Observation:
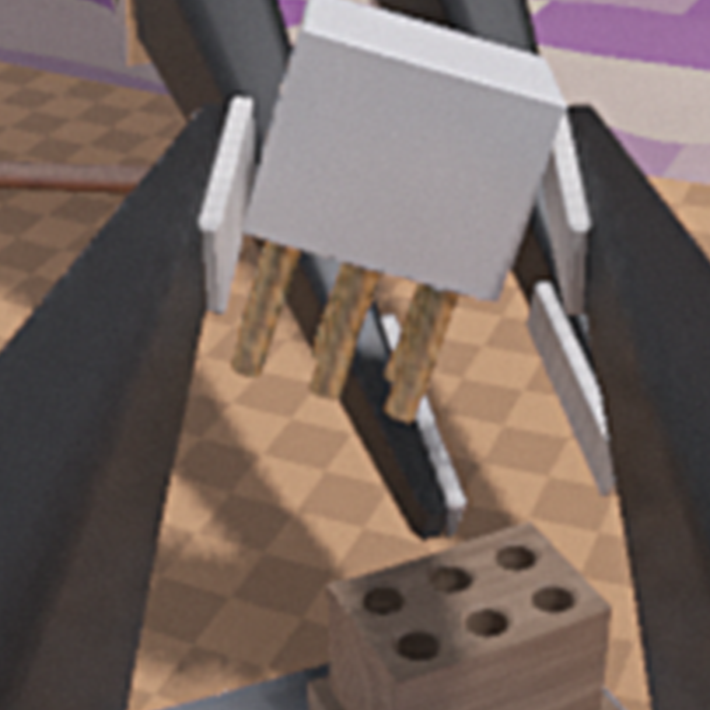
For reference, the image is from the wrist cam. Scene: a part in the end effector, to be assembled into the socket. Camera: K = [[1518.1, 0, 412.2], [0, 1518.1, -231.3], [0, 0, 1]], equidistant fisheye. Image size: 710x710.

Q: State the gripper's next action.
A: Swing the part's top 17 degrees left and 9 degrees towards the camera, pivoting on its bottom. Twist it 26 degrees counterclockwise, as seen from its top. Shift the part 15 mm right and 6 mm towards the camera. Then guide it straight in.

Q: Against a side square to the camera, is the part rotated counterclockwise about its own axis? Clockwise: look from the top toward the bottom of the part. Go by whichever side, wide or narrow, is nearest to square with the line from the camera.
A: yes

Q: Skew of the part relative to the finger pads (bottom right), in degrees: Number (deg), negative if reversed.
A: -17
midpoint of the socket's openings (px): (468, 597)
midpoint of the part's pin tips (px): (324, 374)
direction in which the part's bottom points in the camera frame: [-0.30, 0.95, 0.04]
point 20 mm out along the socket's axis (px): (473, 453)
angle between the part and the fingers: 98 degrees
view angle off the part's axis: 65 degrees
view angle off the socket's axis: 47 degrees
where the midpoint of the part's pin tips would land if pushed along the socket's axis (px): (330, 560)
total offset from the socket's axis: 16 mm
